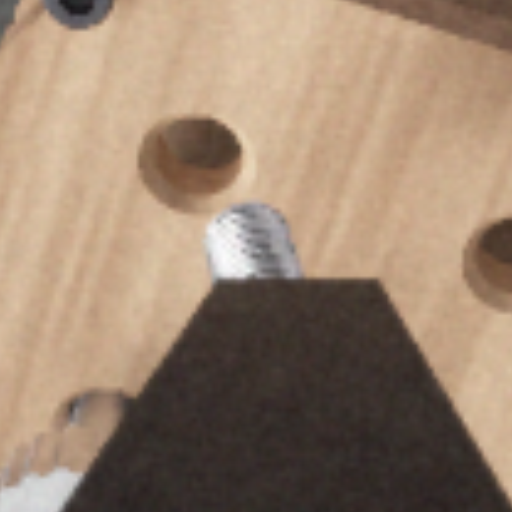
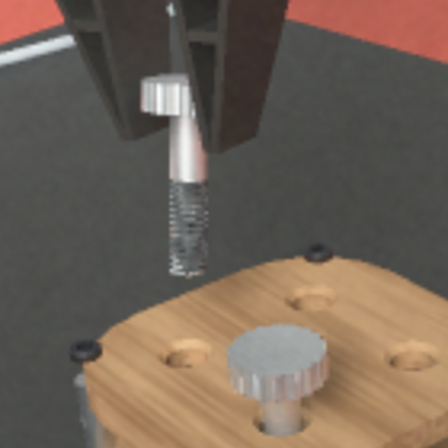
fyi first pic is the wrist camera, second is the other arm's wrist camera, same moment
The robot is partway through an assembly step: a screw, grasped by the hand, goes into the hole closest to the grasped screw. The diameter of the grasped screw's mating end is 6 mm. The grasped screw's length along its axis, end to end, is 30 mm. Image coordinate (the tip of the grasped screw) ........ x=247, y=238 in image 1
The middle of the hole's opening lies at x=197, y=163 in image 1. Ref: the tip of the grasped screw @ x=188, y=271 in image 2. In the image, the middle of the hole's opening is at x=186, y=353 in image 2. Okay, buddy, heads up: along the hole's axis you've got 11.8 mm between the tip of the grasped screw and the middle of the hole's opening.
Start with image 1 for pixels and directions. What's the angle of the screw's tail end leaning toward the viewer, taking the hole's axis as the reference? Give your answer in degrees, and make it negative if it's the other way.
7

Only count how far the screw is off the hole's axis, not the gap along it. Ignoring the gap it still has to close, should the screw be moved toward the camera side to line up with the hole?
No

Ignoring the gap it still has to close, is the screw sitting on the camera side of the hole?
Yes

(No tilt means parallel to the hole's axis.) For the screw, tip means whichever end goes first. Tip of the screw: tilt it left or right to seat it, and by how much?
Right by 13°

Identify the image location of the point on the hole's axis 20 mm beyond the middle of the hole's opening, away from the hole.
x=152, y=339

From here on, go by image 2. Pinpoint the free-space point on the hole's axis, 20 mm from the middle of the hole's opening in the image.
x=171, y=241

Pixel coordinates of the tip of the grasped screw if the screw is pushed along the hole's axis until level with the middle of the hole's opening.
x=196, y=335

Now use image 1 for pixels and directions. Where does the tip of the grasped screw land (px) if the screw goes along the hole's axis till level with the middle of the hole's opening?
x=266, y=142

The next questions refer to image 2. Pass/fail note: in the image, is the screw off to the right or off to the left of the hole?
Off to the right
